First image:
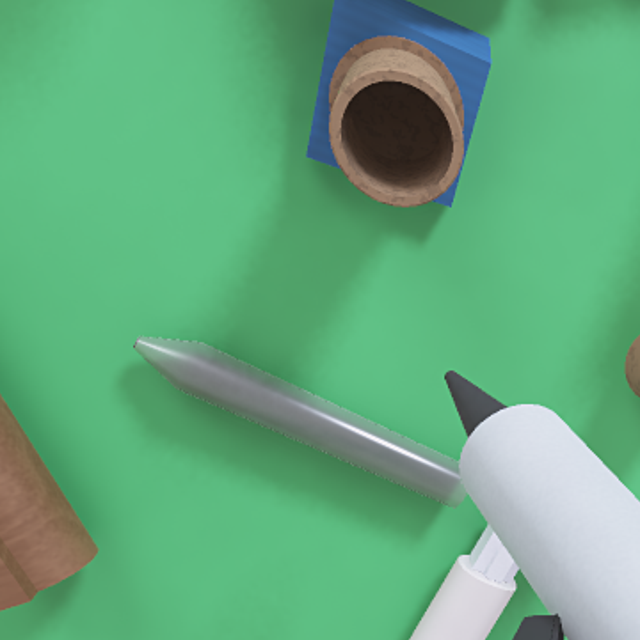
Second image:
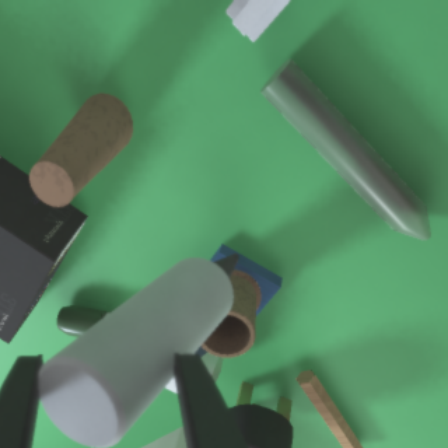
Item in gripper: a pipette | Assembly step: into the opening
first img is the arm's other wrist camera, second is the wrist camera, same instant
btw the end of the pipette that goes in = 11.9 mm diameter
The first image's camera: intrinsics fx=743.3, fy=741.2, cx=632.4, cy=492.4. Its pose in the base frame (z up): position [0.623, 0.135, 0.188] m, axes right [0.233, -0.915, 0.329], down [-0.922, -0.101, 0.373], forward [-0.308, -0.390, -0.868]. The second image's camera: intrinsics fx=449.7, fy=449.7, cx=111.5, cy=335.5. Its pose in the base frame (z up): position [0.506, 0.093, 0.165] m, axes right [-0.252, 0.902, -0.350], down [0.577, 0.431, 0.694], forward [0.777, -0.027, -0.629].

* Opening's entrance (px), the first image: (398, 141)
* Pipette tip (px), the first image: (450, 376)
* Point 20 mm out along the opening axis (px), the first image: (398, 167)
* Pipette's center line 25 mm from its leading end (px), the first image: (503, 441)
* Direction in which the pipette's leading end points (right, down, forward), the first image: [-0.52, -0.54, 0.66]
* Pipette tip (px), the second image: (235, 257)
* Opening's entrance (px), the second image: (225, 335)
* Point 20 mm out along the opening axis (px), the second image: (221, 366)
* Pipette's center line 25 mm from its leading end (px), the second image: (205, 285)
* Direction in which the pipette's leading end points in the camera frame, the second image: [0.53, -0.44, 0.73]
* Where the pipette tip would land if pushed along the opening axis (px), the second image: (237, 240)
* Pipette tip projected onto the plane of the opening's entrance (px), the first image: (446, 346)
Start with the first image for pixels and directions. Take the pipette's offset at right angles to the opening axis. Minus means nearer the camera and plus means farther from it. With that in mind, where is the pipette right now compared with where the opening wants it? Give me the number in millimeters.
+38.3 mm
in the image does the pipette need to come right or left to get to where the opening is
left
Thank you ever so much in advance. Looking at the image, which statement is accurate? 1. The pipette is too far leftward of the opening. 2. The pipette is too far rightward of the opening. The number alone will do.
2
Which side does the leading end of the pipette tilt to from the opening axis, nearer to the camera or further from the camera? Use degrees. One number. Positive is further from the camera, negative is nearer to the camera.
-1
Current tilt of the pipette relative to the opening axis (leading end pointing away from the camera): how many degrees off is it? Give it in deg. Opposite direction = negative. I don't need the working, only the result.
-1
